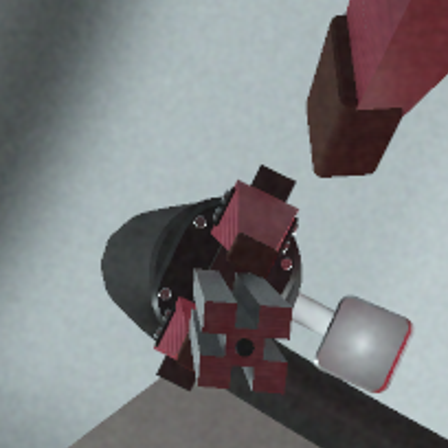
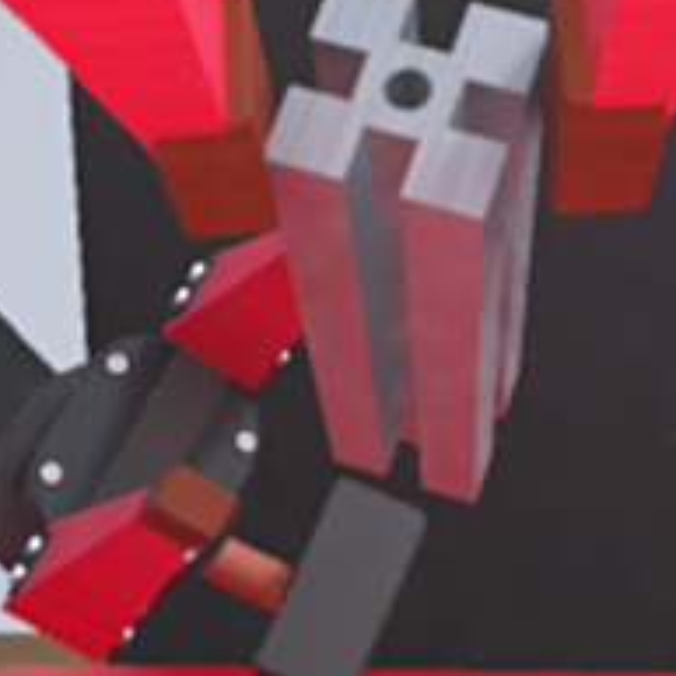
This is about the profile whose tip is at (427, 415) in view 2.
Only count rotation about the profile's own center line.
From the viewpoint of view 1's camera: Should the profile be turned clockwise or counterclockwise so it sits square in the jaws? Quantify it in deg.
clockwise, 21°
